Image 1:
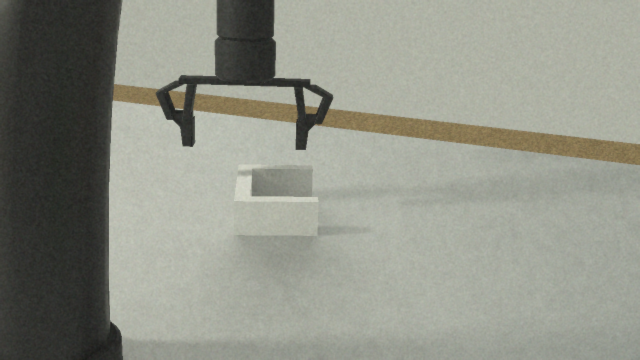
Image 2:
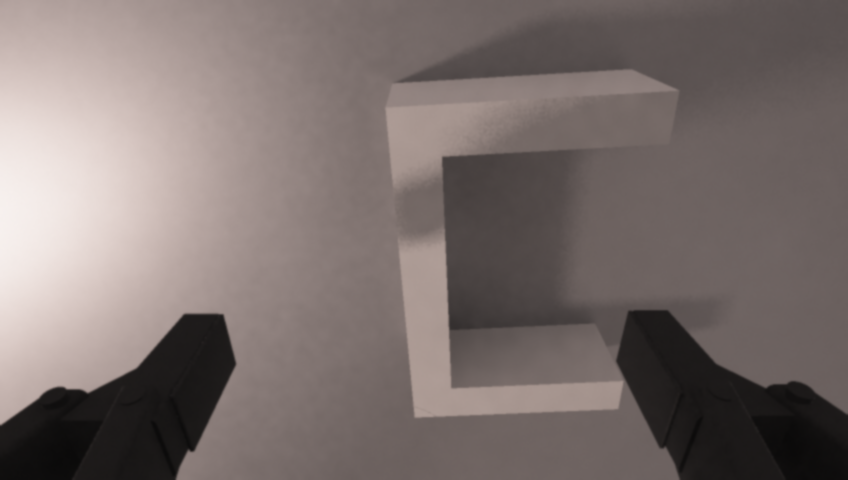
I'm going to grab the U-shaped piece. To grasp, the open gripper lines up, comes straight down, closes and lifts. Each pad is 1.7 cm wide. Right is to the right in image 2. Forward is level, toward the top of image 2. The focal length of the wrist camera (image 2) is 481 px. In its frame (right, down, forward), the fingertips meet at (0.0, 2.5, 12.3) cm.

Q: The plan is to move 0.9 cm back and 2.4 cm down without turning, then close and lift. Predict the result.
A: The fingers miss it, and close on air.

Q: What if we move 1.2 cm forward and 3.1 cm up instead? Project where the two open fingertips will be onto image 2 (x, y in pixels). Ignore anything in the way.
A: (160, 395) and (693, 392)

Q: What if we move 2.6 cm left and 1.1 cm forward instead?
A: (117, 305) and (525, 301)
